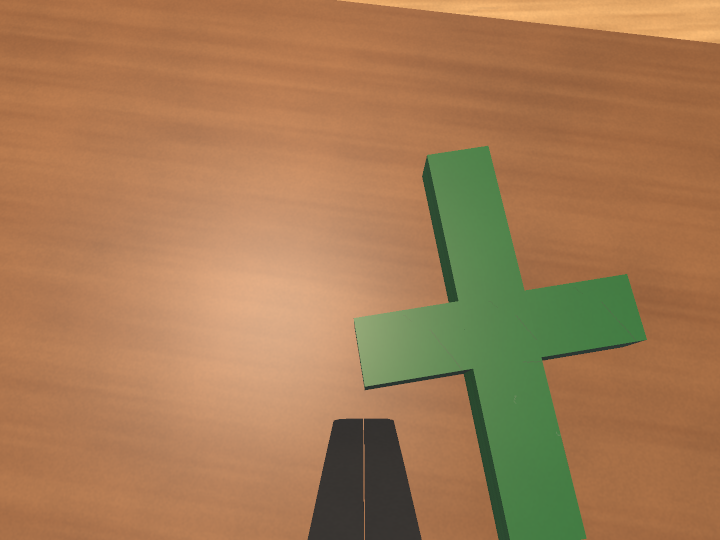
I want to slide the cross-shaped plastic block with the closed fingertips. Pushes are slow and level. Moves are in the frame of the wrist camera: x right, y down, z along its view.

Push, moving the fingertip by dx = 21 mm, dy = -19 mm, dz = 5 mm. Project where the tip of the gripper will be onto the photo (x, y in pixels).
[452, 343]

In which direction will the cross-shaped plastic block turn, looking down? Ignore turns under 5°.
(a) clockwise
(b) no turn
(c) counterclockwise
a
